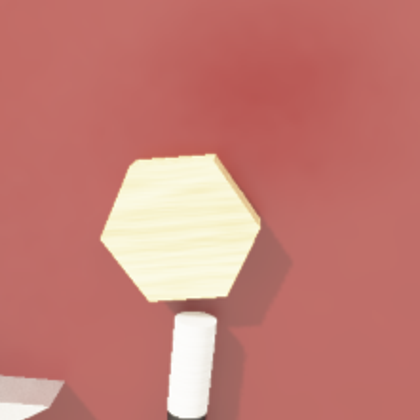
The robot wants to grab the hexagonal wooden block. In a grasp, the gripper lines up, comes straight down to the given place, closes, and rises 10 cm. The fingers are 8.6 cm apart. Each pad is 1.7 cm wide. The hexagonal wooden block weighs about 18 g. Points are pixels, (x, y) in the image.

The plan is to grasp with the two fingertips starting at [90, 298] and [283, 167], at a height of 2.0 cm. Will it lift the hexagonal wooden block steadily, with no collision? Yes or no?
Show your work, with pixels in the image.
Way in: clear.
Between the pads: nothing. They close 0.7 cm short of it.
Answer: No
